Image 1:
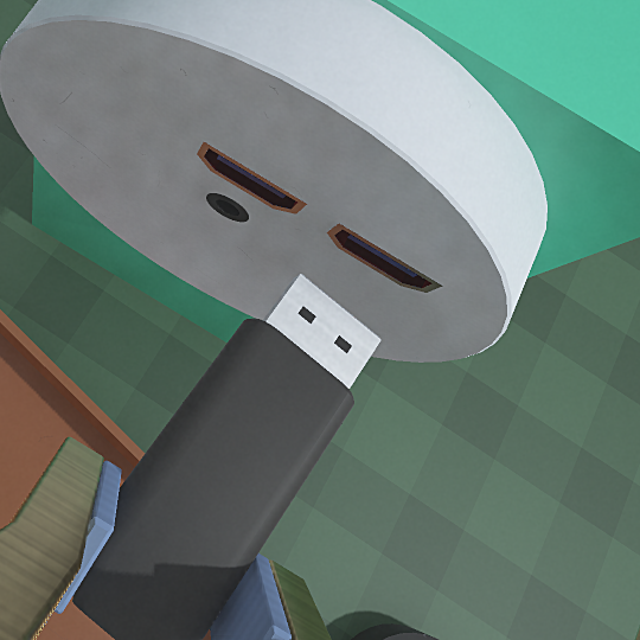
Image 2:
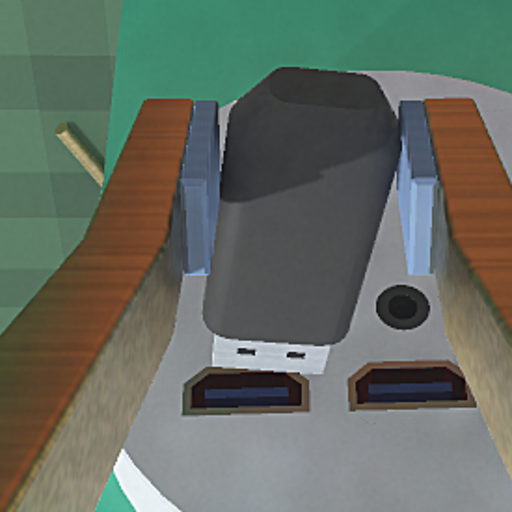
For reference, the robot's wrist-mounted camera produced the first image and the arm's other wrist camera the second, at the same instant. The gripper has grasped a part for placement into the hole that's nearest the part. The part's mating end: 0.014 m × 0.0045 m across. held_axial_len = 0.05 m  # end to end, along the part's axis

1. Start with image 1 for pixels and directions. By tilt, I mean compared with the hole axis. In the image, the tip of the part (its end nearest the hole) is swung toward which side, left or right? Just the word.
right
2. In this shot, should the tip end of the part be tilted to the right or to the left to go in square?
It should be tilted to the left.
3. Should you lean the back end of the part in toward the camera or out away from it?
away
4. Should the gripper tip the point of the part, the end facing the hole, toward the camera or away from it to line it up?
Toward the camera
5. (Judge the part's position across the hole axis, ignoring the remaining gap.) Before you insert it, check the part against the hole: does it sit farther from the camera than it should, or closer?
Closer
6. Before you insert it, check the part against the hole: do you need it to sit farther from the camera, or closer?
Farther
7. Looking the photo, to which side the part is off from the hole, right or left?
Left
